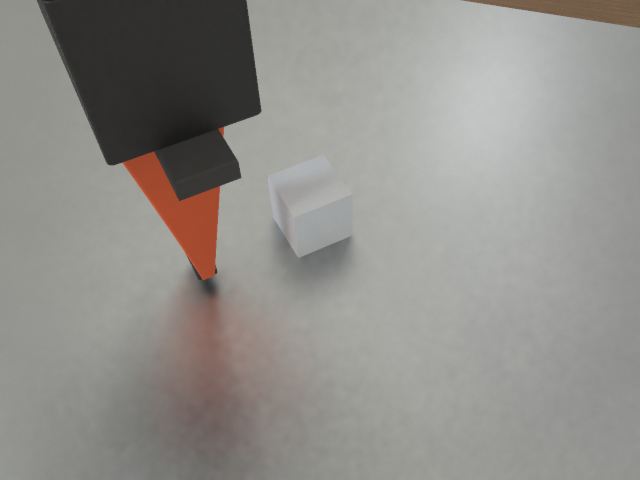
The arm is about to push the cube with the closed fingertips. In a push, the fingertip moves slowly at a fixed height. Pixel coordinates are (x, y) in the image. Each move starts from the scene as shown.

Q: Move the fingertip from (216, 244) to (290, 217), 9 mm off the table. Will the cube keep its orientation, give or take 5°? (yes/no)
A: yes

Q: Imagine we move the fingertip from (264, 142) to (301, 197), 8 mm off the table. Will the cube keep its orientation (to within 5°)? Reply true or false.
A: true

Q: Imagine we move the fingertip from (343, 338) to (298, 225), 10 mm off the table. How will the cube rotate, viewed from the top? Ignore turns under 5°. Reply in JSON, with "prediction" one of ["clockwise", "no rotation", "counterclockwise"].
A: {"prediction": "clockwise"}

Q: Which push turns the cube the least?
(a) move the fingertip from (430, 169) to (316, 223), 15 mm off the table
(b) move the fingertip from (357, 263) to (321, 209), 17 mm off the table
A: (b)

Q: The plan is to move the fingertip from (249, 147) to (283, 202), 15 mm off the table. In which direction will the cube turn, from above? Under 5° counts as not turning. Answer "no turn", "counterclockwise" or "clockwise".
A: counterclockwise

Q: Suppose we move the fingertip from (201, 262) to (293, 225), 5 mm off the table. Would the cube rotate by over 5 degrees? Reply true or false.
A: false
